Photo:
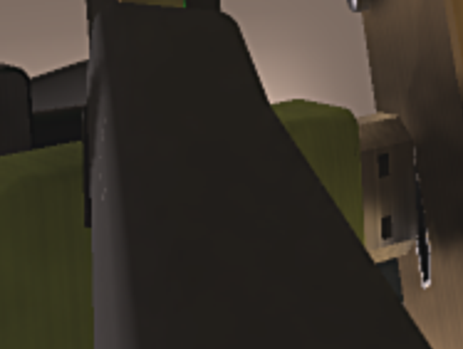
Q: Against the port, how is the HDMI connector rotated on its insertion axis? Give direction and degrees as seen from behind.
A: Clockwise 26°

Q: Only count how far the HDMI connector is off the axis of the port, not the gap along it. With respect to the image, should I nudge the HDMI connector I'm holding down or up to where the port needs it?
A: down

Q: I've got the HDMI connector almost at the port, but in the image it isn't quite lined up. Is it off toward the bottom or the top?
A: top

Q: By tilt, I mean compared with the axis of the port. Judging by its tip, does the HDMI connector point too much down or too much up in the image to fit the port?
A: up

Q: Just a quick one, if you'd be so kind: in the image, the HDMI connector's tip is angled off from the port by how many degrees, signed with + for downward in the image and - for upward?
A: -7°

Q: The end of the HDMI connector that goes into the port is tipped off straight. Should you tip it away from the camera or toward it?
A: toward

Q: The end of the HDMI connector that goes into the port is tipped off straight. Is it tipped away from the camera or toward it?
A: away
